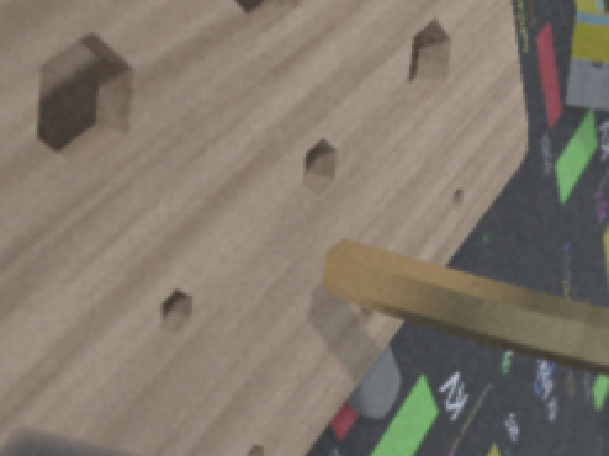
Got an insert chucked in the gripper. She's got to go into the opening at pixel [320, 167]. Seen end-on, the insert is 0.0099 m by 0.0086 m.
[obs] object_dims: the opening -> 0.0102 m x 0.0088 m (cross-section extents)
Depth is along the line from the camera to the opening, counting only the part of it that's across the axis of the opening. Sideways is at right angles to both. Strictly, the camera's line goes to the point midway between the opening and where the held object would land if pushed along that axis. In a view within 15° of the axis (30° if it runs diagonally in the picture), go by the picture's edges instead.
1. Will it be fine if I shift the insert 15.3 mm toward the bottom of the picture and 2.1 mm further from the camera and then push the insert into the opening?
No. That move goes the wrong way. Tilt the insert's tail end 4 degrees nearer to the camera, pivoting on its tip. Turn it 12 degrees anticlockwise, as seen from its tail end. Move the insert 15.3 mm toward the top of the picture and 2.1 mm further from the camera. Then push it straight in.
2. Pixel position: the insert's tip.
(337, 267)
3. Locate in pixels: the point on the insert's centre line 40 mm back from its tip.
(572, 334)
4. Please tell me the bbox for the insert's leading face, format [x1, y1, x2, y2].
[321, 239, 353, 295]
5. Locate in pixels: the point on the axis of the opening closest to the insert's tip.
(367, 178)
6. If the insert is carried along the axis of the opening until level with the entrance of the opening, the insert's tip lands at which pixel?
(291, 252)
